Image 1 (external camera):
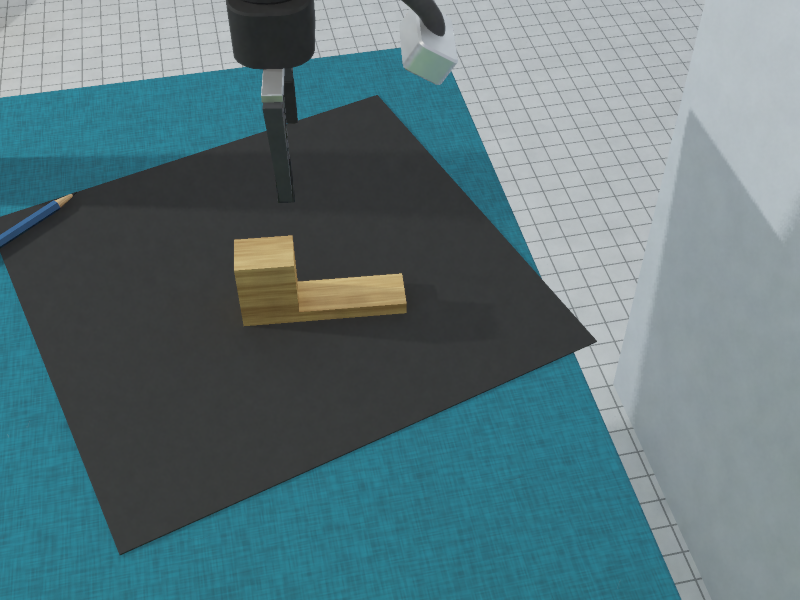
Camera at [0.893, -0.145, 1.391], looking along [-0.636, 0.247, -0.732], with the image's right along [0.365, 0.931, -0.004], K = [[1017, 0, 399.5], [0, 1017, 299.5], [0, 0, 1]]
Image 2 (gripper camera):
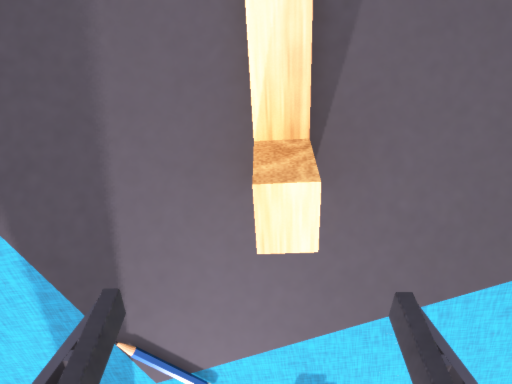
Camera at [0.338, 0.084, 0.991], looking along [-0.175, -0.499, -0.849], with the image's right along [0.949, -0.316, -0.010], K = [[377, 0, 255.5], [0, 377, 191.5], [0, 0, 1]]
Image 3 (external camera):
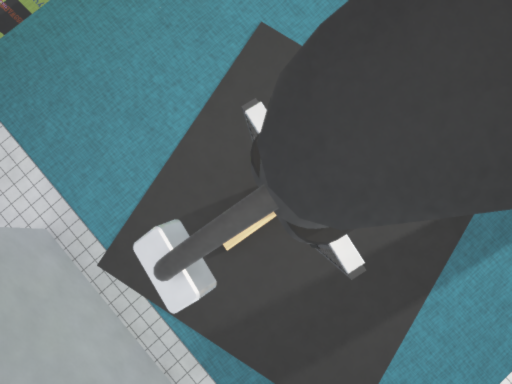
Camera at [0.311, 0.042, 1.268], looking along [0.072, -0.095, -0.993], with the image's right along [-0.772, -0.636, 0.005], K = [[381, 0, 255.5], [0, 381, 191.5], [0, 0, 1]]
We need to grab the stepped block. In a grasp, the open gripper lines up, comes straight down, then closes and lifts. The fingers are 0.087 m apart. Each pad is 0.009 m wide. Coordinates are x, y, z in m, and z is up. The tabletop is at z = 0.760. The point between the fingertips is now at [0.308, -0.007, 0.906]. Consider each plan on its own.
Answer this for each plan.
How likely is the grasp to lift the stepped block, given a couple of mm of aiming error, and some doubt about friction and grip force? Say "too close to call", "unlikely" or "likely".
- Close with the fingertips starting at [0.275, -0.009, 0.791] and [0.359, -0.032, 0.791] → likely
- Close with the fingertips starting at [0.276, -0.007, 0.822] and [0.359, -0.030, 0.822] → likely
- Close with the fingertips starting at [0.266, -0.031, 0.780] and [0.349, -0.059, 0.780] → likely
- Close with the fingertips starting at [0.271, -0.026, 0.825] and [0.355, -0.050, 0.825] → too close to call
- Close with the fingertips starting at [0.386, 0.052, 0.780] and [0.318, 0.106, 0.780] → unlikely
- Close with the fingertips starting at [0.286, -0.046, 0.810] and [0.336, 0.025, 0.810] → unlikely
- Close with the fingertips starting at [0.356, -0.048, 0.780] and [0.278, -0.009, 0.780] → likely
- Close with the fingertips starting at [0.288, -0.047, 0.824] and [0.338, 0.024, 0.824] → unlikely
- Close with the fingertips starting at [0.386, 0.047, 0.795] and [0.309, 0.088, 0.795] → unlikely
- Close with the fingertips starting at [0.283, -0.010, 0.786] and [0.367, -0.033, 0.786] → likely
